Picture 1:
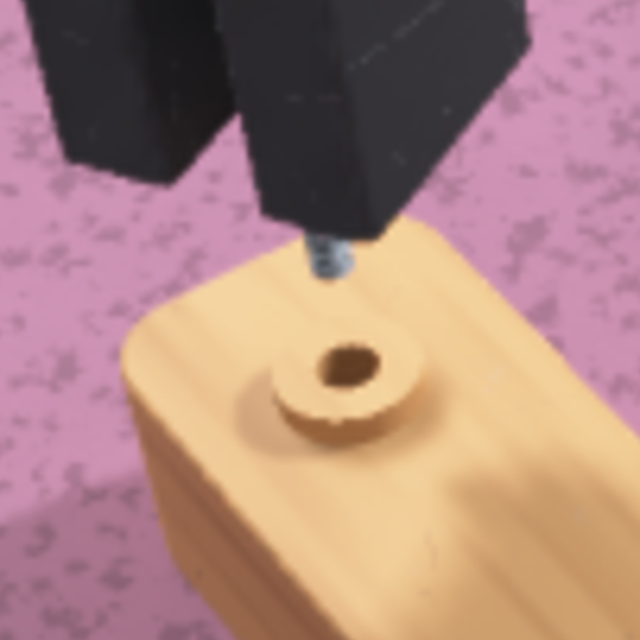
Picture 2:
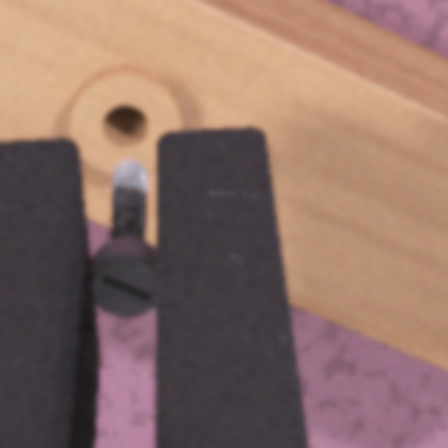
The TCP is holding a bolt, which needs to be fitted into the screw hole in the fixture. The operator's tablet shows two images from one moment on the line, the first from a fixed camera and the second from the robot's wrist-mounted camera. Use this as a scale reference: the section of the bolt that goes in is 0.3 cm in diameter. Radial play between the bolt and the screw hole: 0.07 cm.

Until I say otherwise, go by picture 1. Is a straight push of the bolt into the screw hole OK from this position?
Yes. It's lined up and straight, so guide it straight in.
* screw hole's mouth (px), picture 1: (347, 366)
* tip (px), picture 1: (332, 267)
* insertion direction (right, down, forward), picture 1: [0.02, 0.72, 0.69]
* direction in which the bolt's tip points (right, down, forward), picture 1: [0.02, 0.72, 0.69]
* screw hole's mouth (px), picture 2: (125, 126)
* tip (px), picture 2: (130, 174)
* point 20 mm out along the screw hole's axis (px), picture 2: (121, 232)
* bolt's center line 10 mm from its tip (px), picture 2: (128, 230)
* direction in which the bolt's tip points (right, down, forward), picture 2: [-0.04, -0.48, 0.88]
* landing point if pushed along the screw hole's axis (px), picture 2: (131, 127)
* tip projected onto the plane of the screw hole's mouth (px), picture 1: (353, 370)
